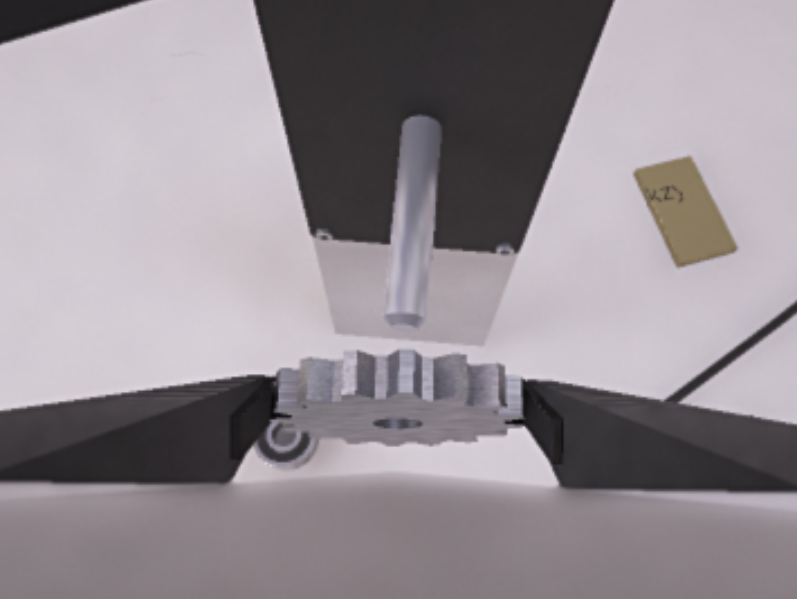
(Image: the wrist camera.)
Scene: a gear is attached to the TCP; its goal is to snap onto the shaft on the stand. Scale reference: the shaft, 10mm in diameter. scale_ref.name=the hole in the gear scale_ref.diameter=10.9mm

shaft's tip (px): [404, 328]
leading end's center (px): [398, 386]
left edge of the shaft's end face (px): [390, 327]
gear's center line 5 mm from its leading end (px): [398, 409]
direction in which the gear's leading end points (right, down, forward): [0.01, -0.92, 0.39]
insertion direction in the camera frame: [0.08, -0.92, 0.39]
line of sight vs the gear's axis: 75°

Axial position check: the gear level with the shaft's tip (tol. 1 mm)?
no
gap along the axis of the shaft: 13.3 mm
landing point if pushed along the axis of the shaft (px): [403, 328]
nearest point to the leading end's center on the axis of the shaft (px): [398, 386]

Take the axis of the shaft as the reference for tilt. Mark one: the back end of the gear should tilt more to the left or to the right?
left

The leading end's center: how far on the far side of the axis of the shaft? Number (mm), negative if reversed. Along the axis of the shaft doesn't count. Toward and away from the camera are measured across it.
-0.3
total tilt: 4°
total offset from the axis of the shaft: 0.3 mm
